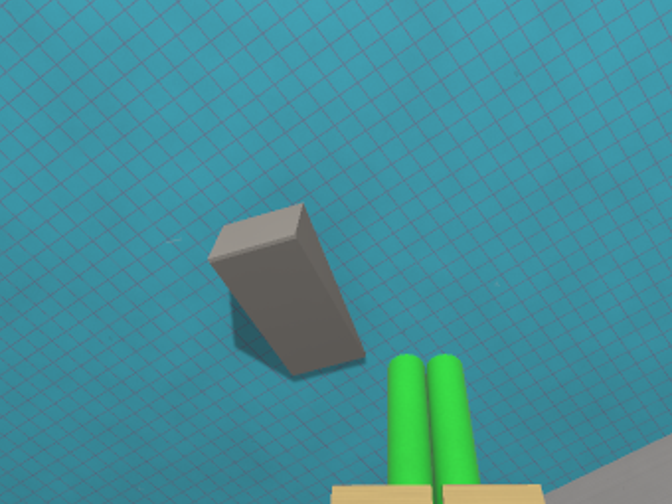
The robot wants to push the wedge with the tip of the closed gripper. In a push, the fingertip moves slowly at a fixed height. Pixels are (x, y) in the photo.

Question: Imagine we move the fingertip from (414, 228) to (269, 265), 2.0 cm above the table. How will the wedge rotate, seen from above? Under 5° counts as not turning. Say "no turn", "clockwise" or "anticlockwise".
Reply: anticlockwise

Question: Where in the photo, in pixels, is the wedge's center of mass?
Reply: (285, 283)

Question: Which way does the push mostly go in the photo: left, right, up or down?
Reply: left
